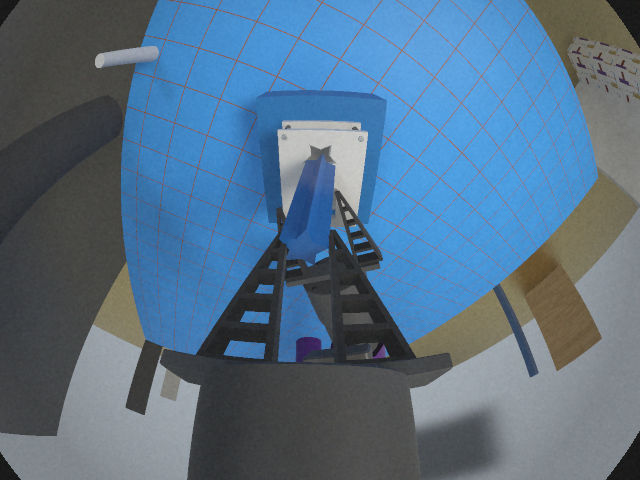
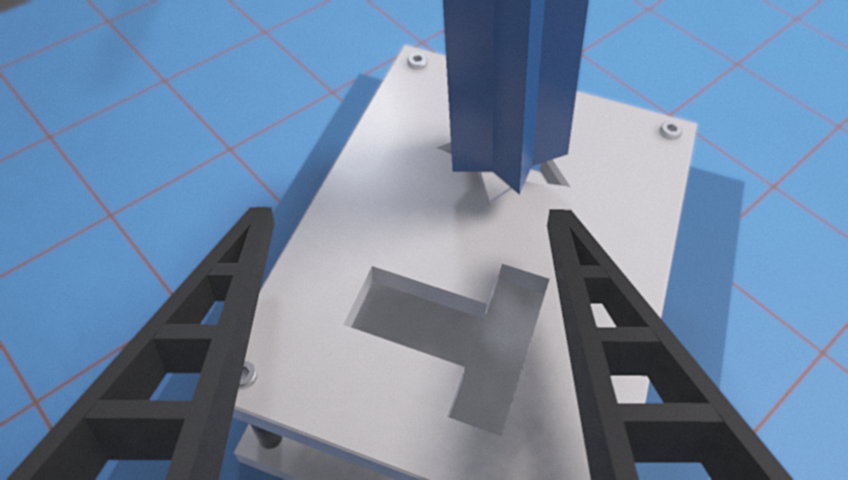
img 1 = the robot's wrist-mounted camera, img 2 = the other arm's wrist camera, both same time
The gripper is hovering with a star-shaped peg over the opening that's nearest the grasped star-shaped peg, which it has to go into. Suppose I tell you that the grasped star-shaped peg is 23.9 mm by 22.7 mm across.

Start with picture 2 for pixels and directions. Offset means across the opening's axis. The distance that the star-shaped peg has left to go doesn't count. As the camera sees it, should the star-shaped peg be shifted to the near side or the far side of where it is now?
the far side
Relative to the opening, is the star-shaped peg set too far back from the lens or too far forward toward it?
Too far forward toward the lens, 5.0 mm.
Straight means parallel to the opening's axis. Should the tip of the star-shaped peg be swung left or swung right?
It should be swung left.
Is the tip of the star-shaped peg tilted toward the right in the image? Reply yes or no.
yes
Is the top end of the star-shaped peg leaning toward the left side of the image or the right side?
Left side
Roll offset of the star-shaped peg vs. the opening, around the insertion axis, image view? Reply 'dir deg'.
ccw 28
